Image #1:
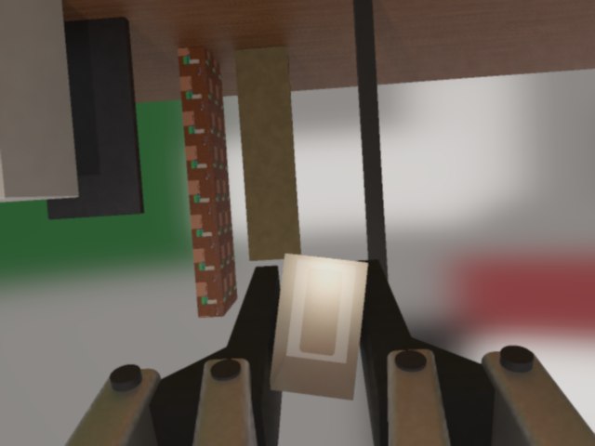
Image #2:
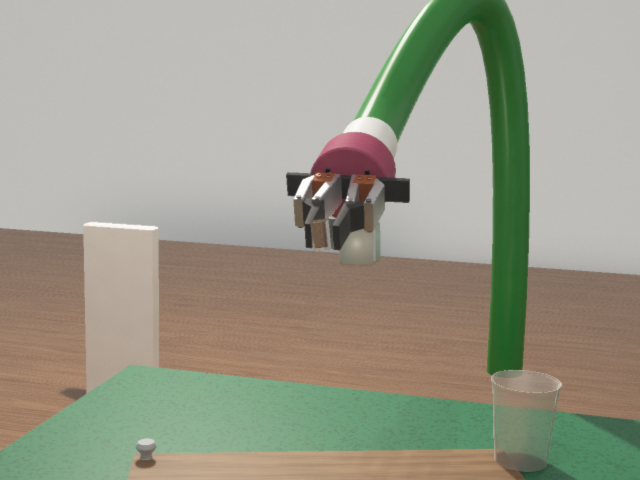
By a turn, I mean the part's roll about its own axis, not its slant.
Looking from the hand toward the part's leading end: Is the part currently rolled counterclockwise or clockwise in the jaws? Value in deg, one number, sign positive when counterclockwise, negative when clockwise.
-10

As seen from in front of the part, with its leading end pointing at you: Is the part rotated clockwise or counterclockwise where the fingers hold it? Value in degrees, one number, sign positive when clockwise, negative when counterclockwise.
-10

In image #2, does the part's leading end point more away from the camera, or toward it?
Toward

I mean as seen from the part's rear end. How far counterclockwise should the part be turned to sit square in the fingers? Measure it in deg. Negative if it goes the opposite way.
10
